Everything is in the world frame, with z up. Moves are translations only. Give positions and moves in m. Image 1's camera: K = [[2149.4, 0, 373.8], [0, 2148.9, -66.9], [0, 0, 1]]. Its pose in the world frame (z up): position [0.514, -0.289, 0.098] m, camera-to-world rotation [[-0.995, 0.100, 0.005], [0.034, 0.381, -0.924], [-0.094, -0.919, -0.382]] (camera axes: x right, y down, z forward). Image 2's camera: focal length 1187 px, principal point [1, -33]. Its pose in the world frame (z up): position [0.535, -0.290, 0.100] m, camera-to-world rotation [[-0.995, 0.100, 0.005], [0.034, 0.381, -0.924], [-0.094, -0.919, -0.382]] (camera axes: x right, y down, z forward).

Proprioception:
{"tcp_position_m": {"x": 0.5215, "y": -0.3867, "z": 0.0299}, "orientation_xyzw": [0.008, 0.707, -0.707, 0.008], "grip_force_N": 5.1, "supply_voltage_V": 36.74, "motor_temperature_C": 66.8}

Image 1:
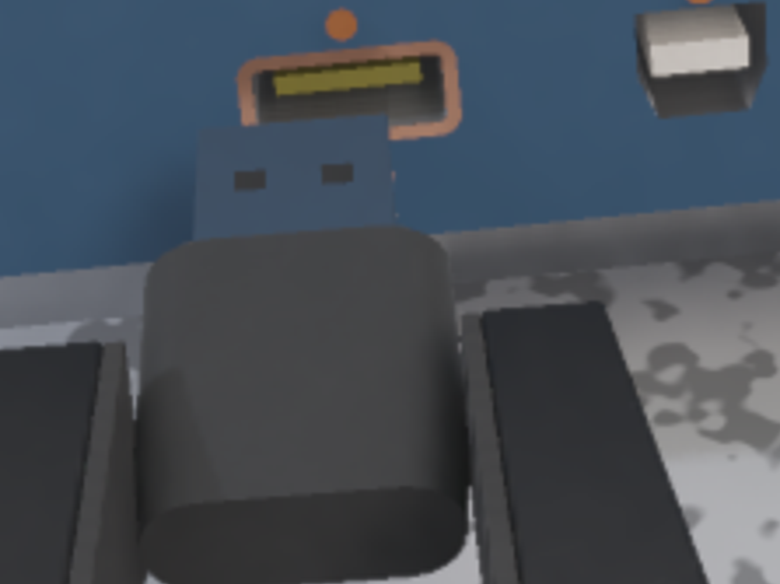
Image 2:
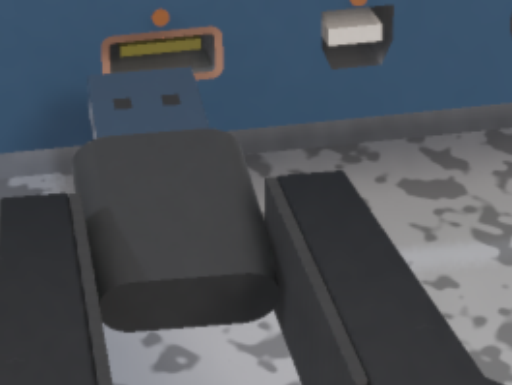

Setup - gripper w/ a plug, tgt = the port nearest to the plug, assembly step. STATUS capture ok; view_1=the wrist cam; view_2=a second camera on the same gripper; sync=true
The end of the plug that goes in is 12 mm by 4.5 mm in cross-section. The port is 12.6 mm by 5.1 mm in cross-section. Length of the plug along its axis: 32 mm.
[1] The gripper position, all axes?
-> {"x": 0.5215, "y": -0.3867, "z": 0.0299}
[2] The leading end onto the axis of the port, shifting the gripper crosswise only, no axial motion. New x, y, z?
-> {"x": 0.5179, "y": -0.3867, "z": 0.0300}
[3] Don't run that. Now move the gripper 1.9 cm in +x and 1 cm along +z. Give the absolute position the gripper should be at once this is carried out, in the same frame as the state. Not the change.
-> {"x": 0.5405, "y": -0.3867, "z": 0.0399}
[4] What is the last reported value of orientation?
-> [0.008, 0.707, -0.707, 0.008]
